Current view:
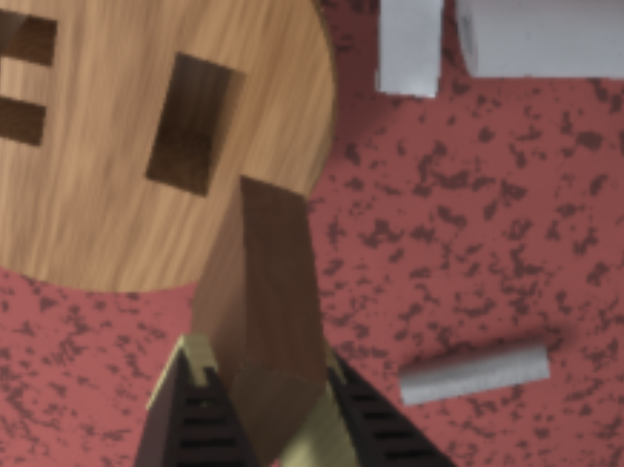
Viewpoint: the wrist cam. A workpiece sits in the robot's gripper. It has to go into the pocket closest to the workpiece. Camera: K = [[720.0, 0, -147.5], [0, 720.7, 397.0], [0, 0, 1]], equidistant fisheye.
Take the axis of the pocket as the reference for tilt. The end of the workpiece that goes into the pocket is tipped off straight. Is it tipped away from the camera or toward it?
away
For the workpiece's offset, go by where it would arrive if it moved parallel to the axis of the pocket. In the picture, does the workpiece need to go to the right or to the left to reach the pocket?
It needs to go to the left.
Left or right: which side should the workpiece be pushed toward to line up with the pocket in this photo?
left
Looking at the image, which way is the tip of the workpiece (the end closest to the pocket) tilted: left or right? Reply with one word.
left
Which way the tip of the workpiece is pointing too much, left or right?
It points too much to the left.
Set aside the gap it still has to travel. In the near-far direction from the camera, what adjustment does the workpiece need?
Move it nearer the camera.
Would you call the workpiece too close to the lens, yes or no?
No
